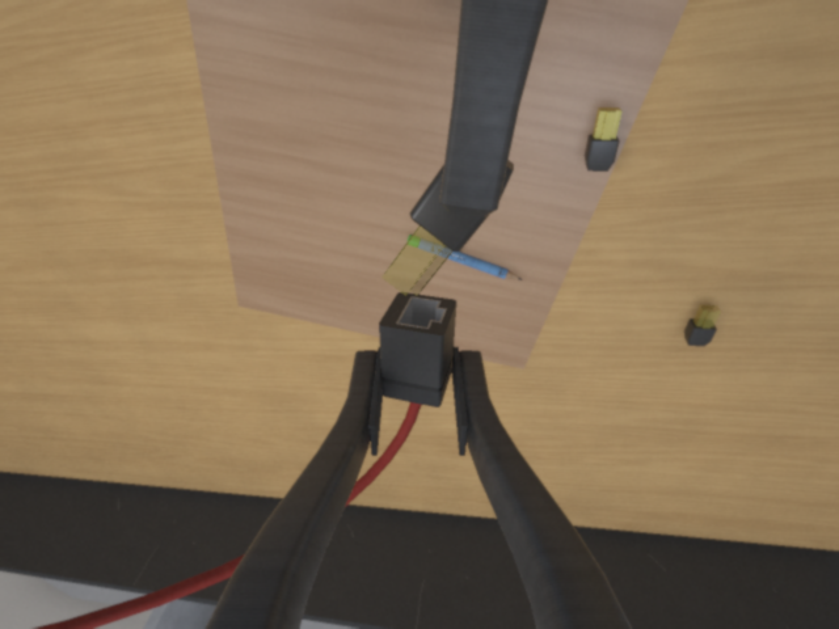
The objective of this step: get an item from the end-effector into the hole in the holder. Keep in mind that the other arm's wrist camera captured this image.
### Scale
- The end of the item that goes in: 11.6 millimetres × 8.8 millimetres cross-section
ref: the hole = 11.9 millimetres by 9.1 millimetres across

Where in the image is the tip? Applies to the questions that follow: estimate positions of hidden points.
(399, 278)
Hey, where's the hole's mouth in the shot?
(419, 311)
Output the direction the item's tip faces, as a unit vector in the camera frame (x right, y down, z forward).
[-0.57, 0.68, 0.46]
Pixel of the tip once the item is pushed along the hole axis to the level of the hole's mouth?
(400, 315)
